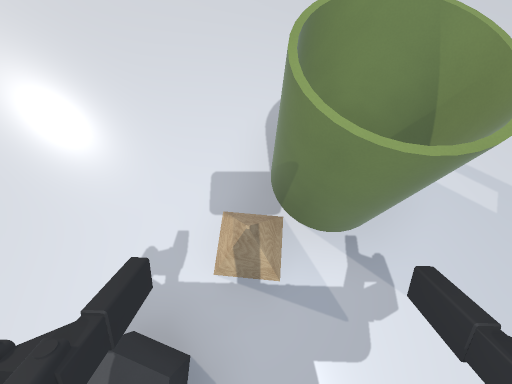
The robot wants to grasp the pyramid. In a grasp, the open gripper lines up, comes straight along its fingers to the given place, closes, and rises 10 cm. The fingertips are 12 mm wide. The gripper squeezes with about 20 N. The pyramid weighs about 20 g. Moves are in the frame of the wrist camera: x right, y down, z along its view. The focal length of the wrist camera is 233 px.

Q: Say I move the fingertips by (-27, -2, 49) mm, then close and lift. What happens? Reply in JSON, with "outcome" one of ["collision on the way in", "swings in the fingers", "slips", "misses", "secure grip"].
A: {"outcome": "secure grip"}

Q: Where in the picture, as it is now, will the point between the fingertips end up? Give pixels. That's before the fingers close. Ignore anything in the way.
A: (227, 245)

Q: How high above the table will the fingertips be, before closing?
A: 16 mm
